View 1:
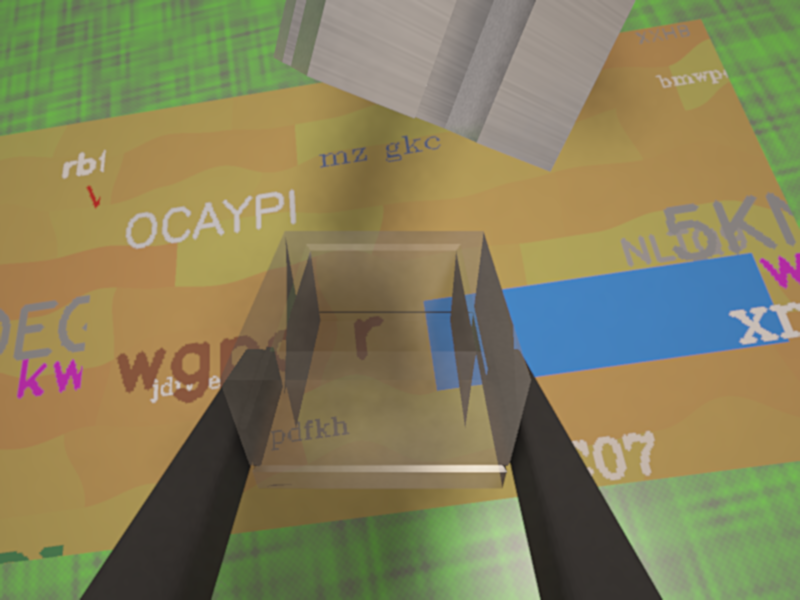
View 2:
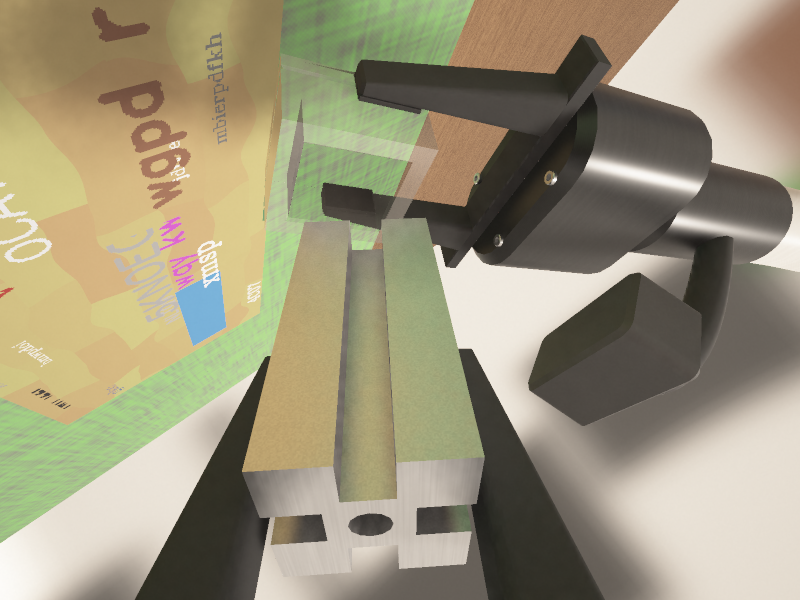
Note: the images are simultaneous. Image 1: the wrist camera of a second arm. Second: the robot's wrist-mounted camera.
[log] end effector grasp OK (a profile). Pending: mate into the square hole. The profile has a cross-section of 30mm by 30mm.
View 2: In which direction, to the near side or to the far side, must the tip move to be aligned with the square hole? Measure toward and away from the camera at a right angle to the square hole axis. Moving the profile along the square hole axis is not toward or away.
far side
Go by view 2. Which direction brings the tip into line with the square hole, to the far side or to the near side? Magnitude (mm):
2.2 mm to the far side
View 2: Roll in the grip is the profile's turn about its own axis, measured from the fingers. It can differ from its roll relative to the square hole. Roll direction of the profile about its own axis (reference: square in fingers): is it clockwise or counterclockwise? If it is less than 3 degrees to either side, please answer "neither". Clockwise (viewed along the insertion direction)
neither
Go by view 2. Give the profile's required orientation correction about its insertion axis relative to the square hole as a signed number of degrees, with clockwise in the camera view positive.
18°
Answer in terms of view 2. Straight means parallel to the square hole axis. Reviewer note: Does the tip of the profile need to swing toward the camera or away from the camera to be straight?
The tip needs to swing 23° toward the camera.
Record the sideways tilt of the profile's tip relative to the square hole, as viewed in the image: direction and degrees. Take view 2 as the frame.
Right, 4°
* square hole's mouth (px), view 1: (380, 289)
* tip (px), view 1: (399, 109)
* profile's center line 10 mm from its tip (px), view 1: (427, 26)
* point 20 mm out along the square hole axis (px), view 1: (377, 182)
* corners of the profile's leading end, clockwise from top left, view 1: (273, 57), (446, 126), (550, 171), (306, 76)
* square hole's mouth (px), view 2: (345, 193)
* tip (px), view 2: (368, 271)
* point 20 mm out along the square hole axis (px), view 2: (351, 244)
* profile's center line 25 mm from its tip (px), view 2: (369, 331)
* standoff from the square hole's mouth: 31.1 mm
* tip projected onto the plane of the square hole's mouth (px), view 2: (357, 186)
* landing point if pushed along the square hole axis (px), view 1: (399, 298)
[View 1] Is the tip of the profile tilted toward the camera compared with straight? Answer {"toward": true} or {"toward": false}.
{"toward": true}
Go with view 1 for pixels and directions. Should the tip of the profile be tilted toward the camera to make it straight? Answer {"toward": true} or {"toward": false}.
{"toward": false}
